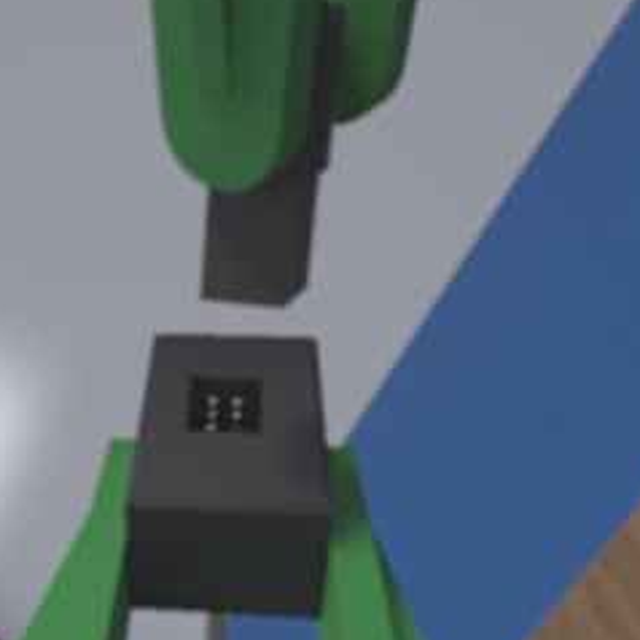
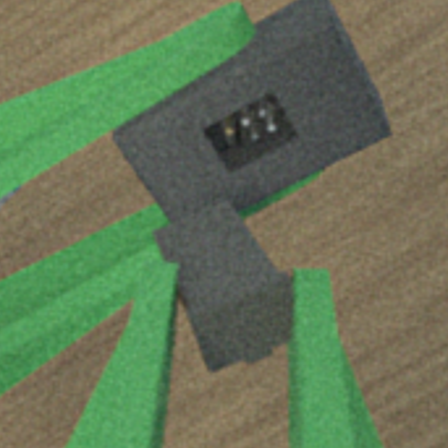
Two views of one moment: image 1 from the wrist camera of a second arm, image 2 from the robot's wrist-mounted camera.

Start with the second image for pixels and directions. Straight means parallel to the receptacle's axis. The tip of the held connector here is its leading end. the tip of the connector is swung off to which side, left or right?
left
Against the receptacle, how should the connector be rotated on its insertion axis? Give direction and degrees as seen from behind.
Anticlockwise 13.3°
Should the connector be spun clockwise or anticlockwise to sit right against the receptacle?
anticlockwise
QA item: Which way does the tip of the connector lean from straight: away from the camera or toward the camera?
The tip leans 5.8° away from the camera.
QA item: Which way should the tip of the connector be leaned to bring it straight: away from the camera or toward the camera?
The tip should be leaned 5.8° toward the camera.
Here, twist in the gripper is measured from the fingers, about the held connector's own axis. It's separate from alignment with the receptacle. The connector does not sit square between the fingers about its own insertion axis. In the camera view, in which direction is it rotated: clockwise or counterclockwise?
Counterclockwise
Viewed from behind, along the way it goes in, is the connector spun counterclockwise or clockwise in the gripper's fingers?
counterclockwise
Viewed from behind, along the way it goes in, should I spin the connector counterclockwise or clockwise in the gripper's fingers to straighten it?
clockwise
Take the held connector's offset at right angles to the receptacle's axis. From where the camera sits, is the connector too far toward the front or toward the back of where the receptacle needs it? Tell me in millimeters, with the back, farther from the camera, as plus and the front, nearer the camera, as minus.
+7.7 mm
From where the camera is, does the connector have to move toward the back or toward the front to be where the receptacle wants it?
front
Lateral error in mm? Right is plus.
-7.9 mm
